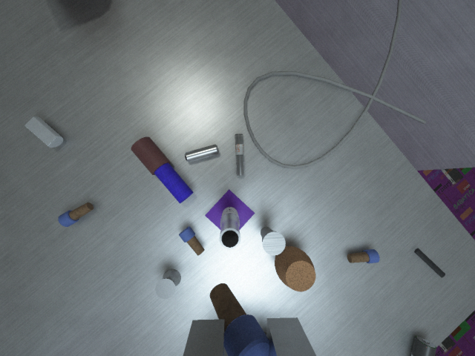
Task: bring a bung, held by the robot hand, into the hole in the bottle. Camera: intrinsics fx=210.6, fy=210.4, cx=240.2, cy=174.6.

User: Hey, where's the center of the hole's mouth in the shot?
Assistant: (230, 238)

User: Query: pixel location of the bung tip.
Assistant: (219, 292)

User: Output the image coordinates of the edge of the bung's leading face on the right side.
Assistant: (228, 288)

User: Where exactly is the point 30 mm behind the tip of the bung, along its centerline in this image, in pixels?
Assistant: (247, 345)

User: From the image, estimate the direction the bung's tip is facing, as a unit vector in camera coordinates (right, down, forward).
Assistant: [-0.47, -0.26, 0.84]

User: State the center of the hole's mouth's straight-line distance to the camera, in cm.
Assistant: 16.3 cm

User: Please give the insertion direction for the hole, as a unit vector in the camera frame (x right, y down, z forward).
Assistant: [-0.05, 0.03, 1.00]

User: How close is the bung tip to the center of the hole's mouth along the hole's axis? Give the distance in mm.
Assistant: Can't tell exactly at this size: probably 39 to 56 mm. A closer look would help.

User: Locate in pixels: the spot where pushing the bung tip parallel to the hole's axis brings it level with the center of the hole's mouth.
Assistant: (222, 260)

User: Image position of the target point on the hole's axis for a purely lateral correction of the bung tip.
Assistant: (230, 261)

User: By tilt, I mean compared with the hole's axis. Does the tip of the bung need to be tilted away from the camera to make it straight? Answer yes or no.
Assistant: yes

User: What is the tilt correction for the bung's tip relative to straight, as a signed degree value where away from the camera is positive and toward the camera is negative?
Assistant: +17°

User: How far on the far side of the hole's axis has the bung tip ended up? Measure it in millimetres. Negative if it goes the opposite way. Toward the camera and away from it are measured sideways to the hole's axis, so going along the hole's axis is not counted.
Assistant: 16

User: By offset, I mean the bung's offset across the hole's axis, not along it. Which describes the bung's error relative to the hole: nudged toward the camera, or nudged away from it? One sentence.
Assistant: It's nudged away from the camera.

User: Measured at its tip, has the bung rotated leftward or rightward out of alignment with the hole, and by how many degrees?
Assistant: Leftward, 26°

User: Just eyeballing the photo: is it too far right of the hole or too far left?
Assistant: It's too far left.
